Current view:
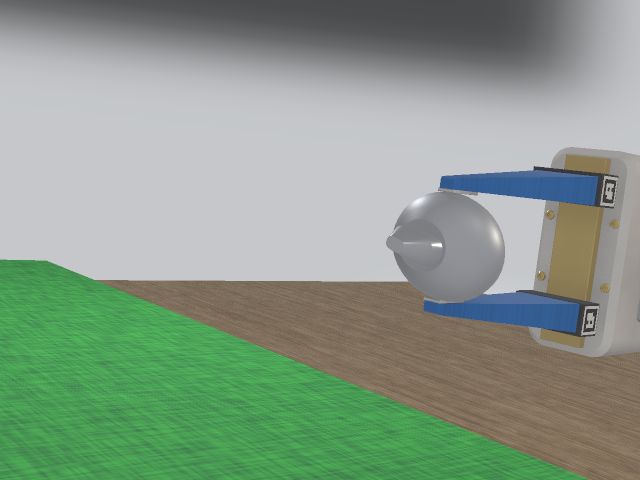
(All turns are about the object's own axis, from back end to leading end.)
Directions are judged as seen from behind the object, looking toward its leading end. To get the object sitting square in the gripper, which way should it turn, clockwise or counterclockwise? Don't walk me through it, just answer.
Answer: Clockwise
